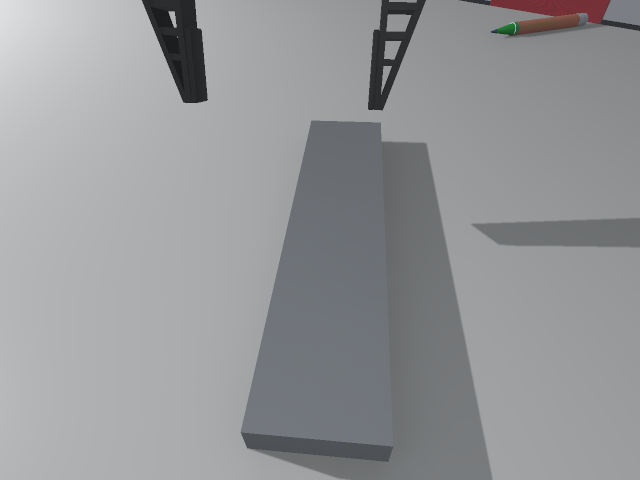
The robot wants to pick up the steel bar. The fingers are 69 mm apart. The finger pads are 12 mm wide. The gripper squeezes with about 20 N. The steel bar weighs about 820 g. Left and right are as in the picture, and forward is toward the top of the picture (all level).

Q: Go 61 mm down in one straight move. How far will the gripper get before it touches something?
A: About 43 mm
